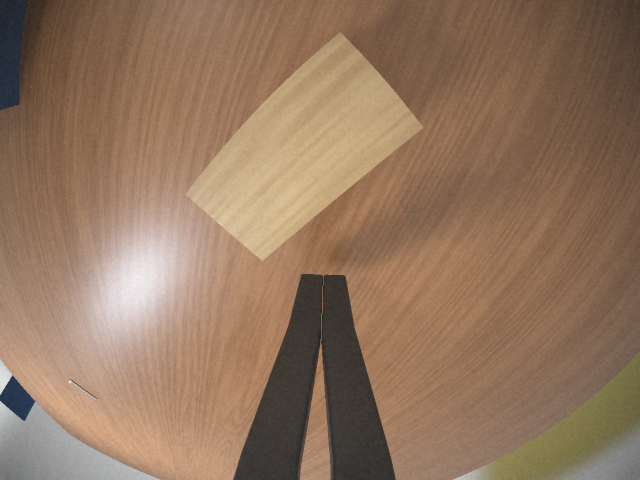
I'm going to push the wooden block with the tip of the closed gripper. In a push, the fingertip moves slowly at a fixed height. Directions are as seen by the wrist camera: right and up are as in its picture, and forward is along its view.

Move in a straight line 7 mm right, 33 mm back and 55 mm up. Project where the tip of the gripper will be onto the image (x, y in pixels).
(344, 130)

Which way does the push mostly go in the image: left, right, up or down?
up

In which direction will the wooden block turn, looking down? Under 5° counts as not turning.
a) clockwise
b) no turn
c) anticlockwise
c

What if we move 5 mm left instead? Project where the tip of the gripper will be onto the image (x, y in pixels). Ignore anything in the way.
(311, 284)

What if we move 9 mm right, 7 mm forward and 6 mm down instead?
(343, 294)
